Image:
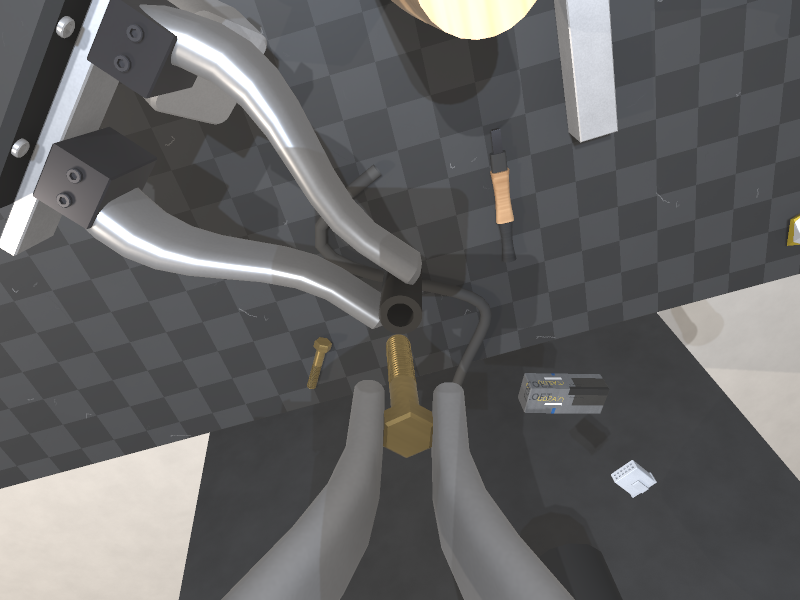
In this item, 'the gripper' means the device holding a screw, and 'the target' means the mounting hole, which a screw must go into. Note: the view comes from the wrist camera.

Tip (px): [398, 344]
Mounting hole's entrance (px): [400, 315]
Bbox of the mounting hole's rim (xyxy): [387, 303, 413, 326]
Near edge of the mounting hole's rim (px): [401, 303]
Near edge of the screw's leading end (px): [398, 333]
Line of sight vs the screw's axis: 29°
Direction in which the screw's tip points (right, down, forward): [-0.04, -0.42, 0.91]
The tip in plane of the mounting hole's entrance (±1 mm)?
No
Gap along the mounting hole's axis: 2.18 cm
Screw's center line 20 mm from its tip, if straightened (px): [395, 392]
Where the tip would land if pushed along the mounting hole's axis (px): [400, 303]
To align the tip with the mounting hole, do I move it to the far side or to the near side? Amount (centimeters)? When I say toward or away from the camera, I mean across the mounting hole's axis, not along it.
0.35 cm to the far side
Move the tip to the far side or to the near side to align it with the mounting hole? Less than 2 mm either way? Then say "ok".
Far side
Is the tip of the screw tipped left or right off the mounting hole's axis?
Left
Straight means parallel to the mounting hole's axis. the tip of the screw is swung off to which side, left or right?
left
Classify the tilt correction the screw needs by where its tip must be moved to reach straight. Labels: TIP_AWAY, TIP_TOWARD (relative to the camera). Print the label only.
TIP_TOWARD
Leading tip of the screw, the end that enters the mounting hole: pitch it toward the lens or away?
Toward the lens
